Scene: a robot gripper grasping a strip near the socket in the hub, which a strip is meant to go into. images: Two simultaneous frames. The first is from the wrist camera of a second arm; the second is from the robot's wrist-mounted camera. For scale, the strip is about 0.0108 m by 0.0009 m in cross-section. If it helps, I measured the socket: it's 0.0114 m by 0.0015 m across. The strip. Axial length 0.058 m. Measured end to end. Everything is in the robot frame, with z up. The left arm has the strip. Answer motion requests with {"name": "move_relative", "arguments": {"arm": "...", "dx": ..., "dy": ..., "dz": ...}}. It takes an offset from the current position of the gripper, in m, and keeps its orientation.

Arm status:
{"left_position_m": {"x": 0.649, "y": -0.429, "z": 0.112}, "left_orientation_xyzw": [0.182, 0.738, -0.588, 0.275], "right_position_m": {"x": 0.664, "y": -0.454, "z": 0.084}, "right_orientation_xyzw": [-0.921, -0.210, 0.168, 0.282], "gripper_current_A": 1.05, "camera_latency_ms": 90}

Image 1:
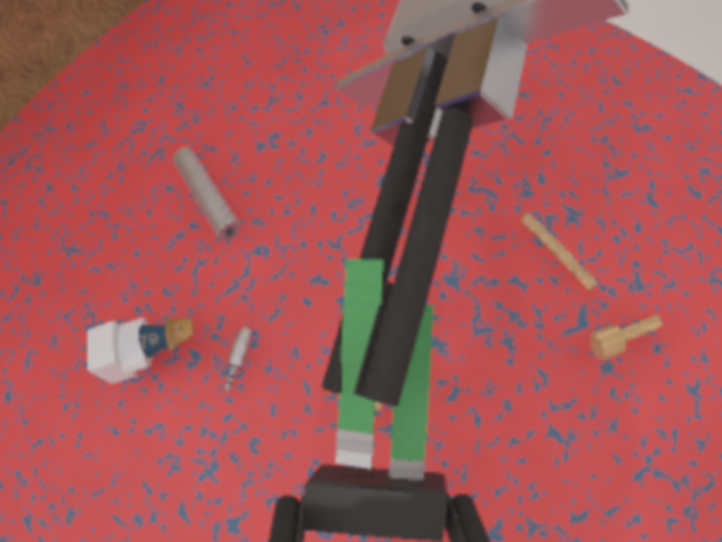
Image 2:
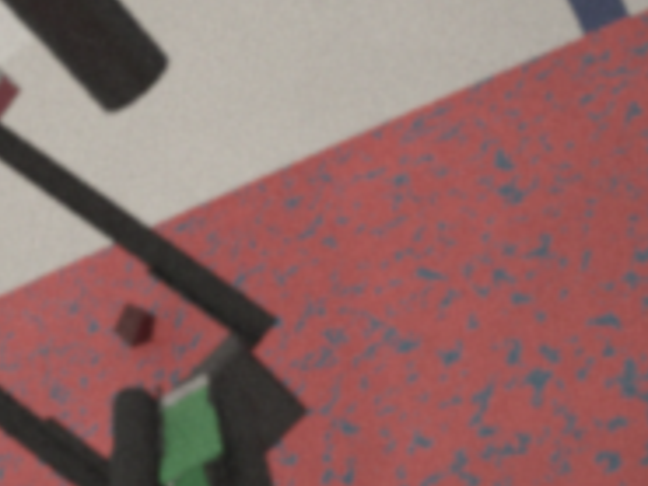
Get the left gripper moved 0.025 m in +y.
{"name": "move_relative", "arguments": {"arm": "left", "dx": 0.000, "dy": 0.025, "dz": 0.000}}
